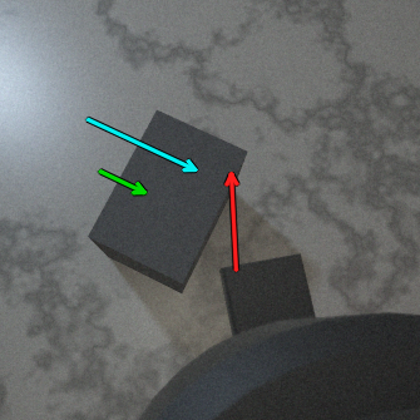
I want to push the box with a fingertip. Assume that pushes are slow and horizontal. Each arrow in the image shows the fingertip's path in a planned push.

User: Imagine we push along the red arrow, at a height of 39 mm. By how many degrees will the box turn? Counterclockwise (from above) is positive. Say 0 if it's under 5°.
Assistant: 15

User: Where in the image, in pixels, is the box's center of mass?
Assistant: [170, 210]

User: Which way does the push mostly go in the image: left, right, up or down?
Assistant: up

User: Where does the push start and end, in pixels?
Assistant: From [236, 269] to [231, 174]
